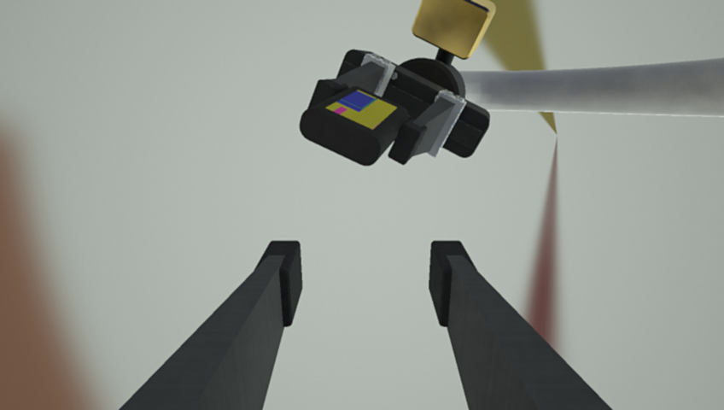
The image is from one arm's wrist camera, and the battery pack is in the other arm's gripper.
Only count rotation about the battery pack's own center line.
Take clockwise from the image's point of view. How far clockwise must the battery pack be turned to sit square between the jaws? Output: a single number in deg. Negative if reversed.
3
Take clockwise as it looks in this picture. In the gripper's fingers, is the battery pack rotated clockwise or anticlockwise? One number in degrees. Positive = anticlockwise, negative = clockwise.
3
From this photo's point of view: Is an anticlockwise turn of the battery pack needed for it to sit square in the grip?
No
